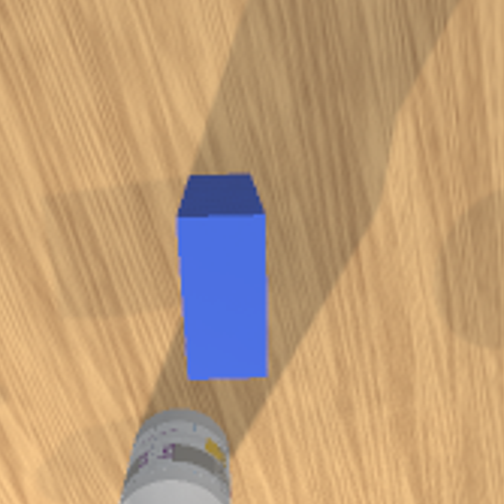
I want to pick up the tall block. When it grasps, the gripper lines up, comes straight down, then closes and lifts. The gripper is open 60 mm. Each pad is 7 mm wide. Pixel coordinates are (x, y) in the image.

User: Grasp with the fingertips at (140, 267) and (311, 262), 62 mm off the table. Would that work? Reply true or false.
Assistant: true
